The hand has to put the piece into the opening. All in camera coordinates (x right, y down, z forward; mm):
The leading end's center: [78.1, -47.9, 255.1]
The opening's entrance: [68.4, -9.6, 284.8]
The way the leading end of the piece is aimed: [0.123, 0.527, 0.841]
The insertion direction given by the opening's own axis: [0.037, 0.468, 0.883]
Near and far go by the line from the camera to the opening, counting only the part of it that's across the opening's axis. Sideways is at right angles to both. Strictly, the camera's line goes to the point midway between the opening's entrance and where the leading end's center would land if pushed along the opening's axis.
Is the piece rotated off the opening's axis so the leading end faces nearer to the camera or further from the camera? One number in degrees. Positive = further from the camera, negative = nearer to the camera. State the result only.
-2
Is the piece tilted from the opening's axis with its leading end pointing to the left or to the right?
Right
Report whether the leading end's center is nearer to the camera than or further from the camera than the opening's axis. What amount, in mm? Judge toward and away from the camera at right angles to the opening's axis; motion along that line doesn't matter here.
Further, 22.7 mm
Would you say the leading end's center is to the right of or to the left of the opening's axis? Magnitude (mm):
Right, 2.6 mm
